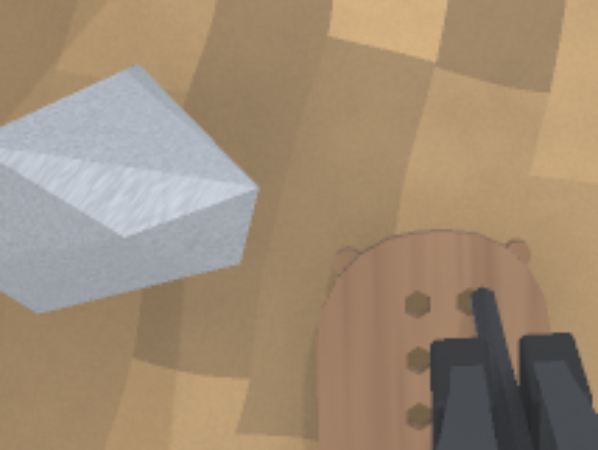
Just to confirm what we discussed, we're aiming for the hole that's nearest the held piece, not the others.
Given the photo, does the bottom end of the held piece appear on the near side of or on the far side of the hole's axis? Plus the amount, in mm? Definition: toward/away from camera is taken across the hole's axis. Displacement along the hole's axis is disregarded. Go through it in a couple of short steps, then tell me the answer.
Tip at [482, 298], hole at [469, 301]
Gap along the axis ≈ 1.6 mm
Pushed straight in, it lands at [481, 296]
Its miss has a component of 1.0 px to the near side
Scale that way ≈ 5.42 px/mm
Offset = 1.0 / 5.42 = 0.2 mm
Answer: Near side, 0.2 mm
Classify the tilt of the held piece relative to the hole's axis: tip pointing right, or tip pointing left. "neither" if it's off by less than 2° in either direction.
Right
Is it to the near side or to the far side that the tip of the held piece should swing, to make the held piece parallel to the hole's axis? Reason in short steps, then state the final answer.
Tip at [482, 298]
50 mm back along its center line: [512, 439]
If it were straight, that would be at [520, 403]
The difference has a component of 31.4 px to the far side
At about 7.87 px/mm, that's 31.4 / 7.87 = 4.0 mm
Its tail end leans asin(4.0 / 50) = 5° that way, so its tip points to the near side
Answer: Far side
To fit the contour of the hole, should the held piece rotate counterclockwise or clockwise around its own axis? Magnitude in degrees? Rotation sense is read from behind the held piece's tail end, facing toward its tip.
Clockwise, 3°
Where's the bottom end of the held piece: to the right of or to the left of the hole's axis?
Right
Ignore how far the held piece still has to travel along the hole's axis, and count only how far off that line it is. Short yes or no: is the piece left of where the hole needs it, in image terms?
No
